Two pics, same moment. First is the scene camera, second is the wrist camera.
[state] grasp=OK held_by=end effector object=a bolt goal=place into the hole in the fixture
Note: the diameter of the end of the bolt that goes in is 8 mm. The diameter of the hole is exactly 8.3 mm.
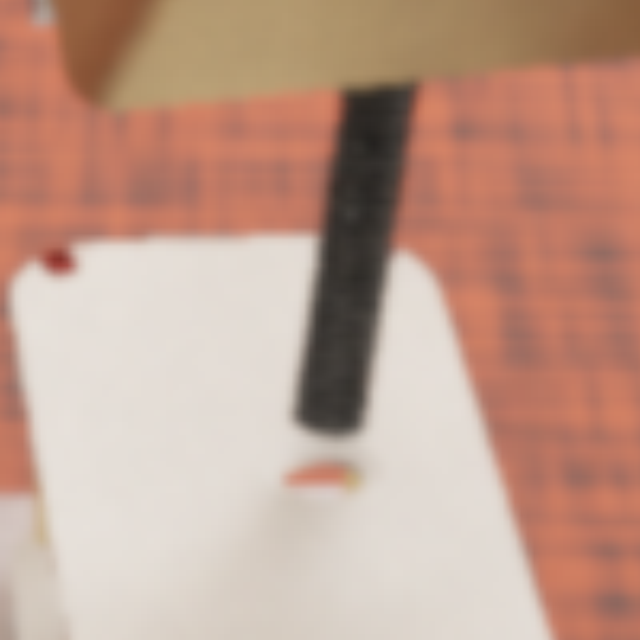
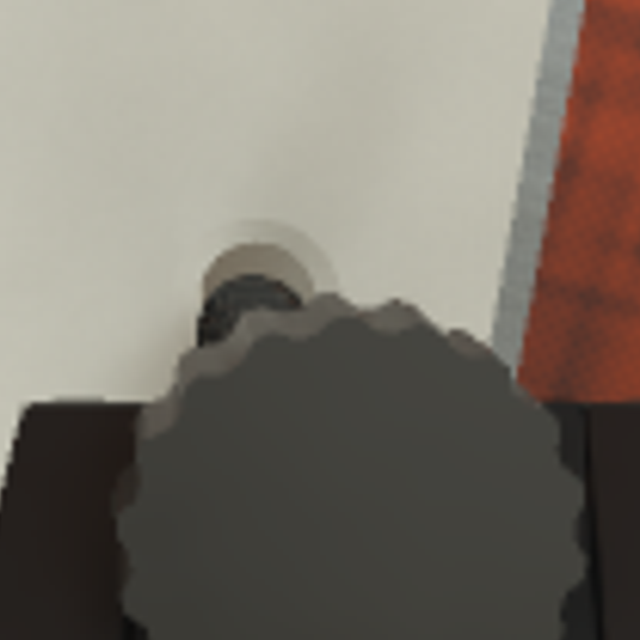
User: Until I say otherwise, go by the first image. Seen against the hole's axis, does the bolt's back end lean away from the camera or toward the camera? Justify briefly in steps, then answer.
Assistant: If it were straight, the bolt would be seen about 61° from end-on
It's seen about 67° from end-on
Its back end leans 67 - 61 = 6° away from the camera, so its leading end points toward the camera
So: Away
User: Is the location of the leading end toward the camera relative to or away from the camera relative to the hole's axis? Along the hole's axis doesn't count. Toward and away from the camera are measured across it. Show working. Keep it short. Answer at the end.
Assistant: The first image: leading end at [327, 424], hole at [323, 468]
The second image: leading end at [252, 329], hole at [256, 301]
Let g be the gap along the axis, d the offset away from the first image's camera, and s the offset to the right in the first image
s ≈ 0.3 mm
In the first image it looks 4.2 mm out along the axis: 0.87 g + 0.49 d = 4.2
In the second image it looks 1.9 mm out along the axis: 0.23 g - 0.97 d + 0.04 s = 1.9
Solving: g = 5.2 mm, d = -0.7 mm
So: Toward
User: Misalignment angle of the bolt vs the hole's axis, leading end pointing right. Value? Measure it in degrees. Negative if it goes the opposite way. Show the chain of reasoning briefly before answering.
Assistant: Leading end at [327, 424]
30 mm back along its center line: [371, 140]
If it were straight, that would be at [336, 149]
The difference has a component of 35.3 px right
At about 10.44 px/mm, that's 35.3 / 10.44 = 3.4 mm
Its back end leans asin(3.4 / 30) = 7° that way, so its leading end points left
So: -7
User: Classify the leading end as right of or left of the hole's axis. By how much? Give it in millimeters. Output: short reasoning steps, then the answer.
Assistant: Leading end at [327, 424], hole at [323, 468]
Gap along the axis ≈ 5.3 mm
Pushed straight in, it lands at [325, 471]
Its miss has a component of 2.6 px right
Scale that way ≈ 10.18 px/mm
Offset = 2.6 / 10.18 = 0.3 mm
So: Right, 0.3 mm
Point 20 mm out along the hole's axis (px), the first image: [329, 287]
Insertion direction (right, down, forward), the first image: [-0.01, 0.91, 0.41]
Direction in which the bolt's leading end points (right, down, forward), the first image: [-0.13, 0.94, 0.31]
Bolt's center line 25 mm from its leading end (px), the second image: [288, 405]
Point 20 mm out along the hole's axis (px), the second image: [237, 374]
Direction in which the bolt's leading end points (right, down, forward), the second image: [-0.14, -0.12, 0.98]
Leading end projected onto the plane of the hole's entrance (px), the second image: [256, 311]
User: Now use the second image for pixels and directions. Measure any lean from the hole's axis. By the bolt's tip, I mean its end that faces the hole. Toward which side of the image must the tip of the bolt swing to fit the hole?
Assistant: Right
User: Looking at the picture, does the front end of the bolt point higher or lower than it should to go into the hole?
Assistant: lower
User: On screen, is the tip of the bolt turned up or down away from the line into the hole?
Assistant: down
